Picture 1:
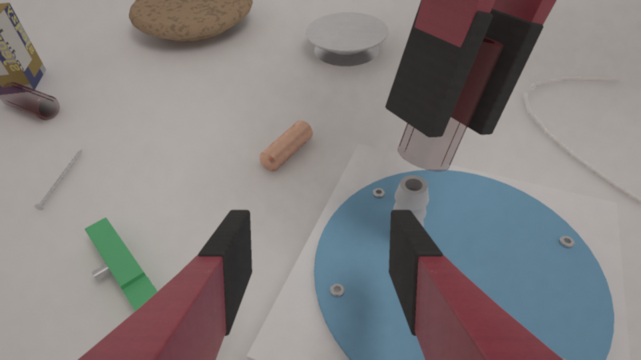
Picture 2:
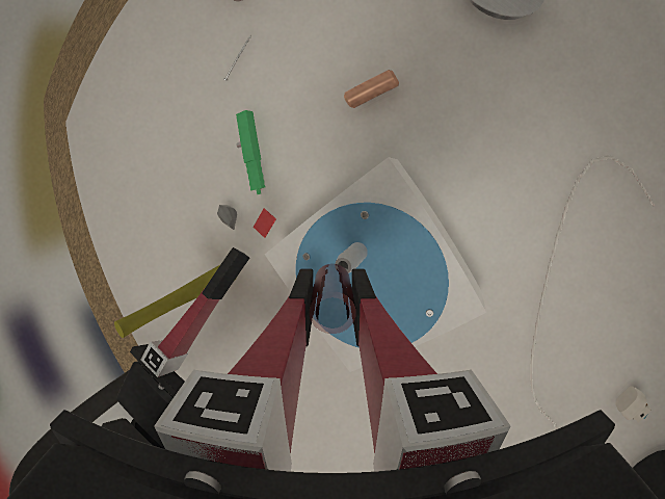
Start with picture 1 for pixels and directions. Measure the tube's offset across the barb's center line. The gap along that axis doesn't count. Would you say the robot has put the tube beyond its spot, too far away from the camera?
No
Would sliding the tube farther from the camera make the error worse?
No
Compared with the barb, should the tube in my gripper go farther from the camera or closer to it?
It should go farther from the camera.
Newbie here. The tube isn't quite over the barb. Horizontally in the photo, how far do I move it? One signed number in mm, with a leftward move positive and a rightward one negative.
+1.6 mm
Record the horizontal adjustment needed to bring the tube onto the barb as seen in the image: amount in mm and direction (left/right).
1.6 mm left
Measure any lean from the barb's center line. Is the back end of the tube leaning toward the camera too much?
No
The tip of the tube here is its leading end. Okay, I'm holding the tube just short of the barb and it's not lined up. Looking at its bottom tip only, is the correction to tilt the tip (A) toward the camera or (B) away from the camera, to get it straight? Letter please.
B
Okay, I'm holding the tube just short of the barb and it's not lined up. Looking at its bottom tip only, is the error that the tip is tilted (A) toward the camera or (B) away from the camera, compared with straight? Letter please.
A
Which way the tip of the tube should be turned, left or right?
It should be turned to the right.
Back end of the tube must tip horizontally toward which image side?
Left
